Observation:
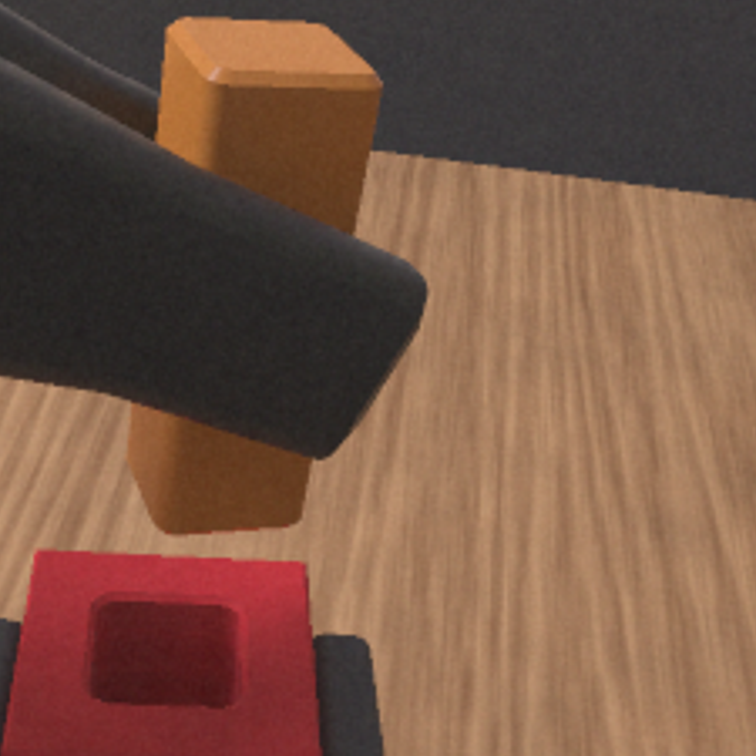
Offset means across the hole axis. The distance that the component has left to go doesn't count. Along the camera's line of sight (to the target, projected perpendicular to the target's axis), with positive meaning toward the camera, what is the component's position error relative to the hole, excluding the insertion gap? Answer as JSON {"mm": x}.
{"mm": -2.9}
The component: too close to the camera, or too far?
Too far
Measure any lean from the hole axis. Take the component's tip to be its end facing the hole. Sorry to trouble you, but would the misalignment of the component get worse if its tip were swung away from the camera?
No
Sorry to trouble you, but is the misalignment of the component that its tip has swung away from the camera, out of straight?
No
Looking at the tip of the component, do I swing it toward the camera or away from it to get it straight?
Away
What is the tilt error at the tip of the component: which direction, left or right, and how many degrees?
Left, 3°
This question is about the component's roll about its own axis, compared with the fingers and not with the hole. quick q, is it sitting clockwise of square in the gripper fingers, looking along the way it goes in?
yes
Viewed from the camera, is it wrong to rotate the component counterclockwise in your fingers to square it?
No
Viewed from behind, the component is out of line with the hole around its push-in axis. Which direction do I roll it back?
Clockwise
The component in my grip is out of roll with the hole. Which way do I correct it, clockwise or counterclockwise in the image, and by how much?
Clockwise, by 16°.
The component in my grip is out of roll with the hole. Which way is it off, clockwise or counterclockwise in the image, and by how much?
Counterclockwise, by 16°.
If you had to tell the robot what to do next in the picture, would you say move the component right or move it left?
I'd say move it left.
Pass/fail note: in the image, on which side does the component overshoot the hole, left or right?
Right
